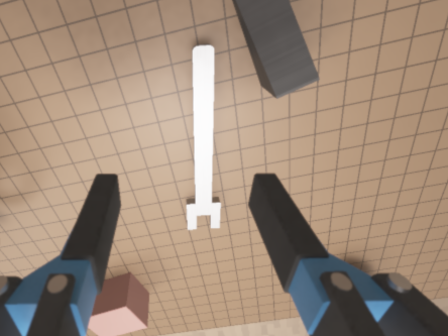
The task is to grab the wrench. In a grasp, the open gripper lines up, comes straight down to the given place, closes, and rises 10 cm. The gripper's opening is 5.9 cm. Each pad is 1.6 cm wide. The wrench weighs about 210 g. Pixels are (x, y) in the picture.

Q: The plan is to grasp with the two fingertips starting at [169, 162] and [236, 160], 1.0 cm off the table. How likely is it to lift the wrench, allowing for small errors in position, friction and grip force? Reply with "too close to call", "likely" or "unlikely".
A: too close to call
